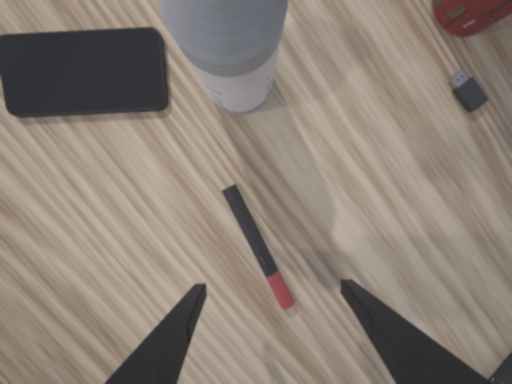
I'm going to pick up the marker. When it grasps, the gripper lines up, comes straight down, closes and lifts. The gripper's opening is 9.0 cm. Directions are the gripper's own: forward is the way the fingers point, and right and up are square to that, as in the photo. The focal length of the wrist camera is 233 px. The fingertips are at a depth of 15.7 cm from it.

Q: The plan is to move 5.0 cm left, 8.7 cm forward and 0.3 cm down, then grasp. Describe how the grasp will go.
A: A finger hits the marker on the way in.

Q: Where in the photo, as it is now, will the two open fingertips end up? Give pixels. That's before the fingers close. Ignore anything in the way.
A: [176, 249] and [262, 247]

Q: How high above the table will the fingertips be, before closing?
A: 0.6 cm

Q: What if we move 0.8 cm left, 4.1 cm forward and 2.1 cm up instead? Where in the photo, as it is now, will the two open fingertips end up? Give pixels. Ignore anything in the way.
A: [205, 239] and [313, 236]

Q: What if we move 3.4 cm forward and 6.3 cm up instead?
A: [211, 190] and [325, 187]

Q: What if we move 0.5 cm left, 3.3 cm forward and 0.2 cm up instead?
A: [208, 266] and [319, 263]

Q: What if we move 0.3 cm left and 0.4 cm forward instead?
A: [203, 286] and [333, 282]
